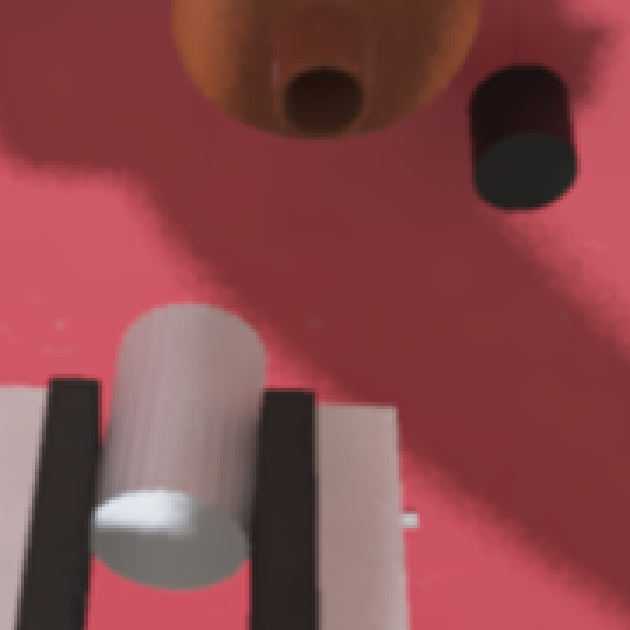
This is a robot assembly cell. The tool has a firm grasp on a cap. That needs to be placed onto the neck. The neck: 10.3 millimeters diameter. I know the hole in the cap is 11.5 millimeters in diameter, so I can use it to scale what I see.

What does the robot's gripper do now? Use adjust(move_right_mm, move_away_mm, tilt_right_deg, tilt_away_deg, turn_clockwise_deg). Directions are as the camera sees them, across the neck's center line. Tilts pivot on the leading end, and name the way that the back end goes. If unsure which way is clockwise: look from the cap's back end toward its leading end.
adjust(12.1, -21.6, 2, 2, 0)
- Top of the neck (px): (322, 101)
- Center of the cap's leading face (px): (193, 357)
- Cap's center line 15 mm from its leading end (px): (178, 462)
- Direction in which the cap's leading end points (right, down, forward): [0.14, -0.77, 0.62]
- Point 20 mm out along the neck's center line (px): (320, 236)
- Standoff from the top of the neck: 16.3 mm
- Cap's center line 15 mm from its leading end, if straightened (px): (183, 466)
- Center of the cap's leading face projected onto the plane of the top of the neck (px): (202, 253)
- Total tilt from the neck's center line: 3 degrees
